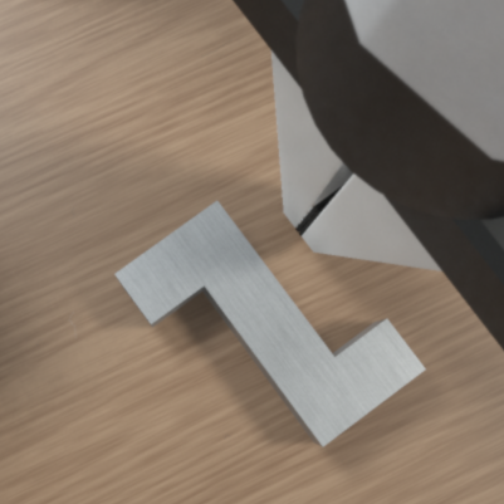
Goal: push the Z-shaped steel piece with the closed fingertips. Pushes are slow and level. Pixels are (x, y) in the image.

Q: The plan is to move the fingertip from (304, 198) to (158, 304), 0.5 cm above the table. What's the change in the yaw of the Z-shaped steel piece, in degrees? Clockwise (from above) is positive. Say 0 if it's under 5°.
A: -44

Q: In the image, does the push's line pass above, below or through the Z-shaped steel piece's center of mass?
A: Above it

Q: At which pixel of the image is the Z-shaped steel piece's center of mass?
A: (266, 323)

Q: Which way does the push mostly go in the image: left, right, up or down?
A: left
